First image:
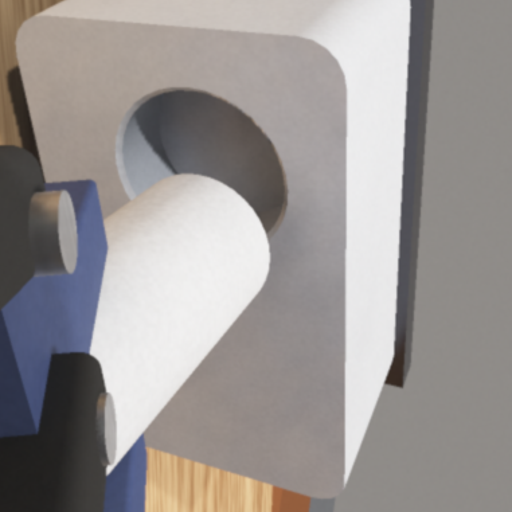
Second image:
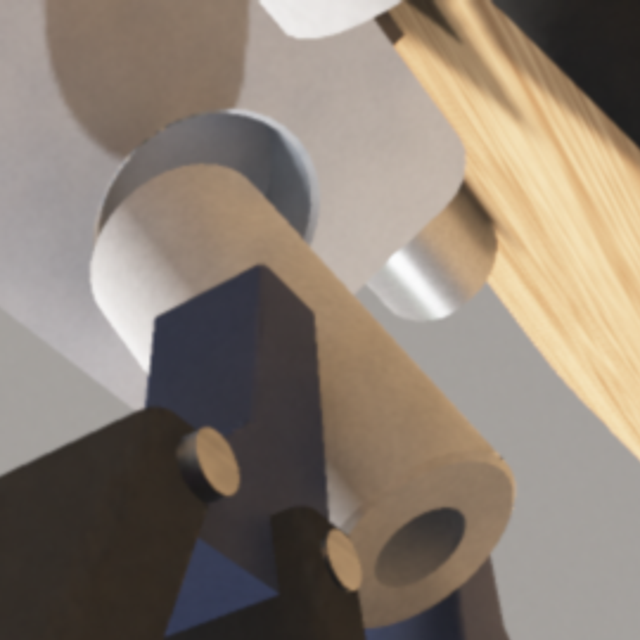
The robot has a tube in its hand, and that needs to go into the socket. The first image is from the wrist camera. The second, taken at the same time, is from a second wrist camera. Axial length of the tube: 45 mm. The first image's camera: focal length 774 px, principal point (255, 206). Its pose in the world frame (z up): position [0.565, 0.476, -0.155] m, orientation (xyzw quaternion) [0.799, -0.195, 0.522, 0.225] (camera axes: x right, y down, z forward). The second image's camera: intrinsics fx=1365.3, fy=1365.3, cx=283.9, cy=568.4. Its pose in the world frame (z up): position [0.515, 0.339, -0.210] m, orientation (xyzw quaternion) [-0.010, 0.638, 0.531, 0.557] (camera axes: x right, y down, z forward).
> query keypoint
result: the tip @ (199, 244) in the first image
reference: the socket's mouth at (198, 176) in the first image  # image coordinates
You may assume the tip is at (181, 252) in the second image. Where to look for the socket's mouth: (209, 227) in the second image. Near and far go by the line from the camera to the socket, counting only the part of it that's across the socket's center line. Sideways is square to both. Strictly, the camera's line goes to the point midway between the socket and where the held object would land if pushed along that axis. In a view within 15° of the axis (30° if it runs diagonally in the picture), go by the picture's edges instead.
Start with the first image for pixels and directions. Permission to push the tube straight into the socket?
No. Swing the tube's back end 5° right and 6° away from the camera, pivoting on its tip. Shift the tube 6 mm left and 2 mm toward the camera. Then push it straight in.
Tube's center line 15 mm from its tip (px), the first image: (142, 298)
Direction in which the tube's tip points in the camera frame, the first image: [0.39, -0.38, 0.84]
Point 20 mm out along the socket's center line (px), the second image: (285, 321)
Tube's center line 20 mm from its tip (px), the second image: (275, 368)
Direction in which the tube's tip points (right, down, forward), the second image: [-0.48, -0.68, 0.56]
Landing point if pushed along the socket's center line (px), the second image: (155, 218)
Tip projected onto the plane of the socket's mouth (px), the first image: (223, 215)
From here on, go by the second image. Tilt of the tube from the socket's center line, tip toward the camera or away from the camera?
Toward
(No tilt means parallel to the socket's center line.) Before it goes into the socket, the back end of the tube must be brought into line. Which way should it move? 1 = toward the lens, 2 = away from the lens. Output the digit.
1
